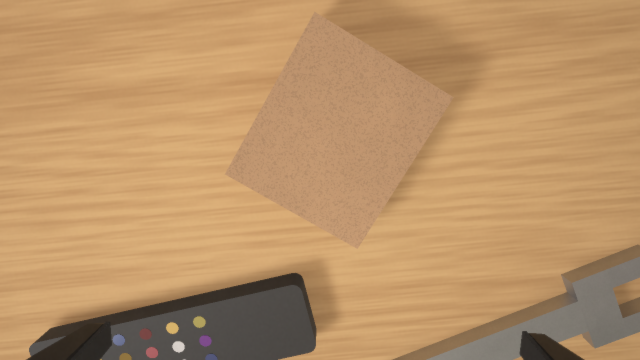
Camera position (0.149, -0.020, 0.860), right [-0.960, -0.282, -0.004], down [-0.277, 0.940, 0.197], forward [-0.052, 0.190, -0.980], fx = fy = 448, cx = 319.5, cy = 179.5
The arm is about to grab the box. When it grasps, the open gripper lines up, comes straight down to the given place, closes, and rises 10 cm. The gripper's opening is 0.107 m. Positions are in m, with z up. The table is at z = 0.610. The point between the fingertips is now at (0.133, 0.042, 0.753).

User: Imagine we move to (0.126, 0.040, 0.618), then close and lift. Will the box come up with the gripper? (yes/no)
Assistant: no
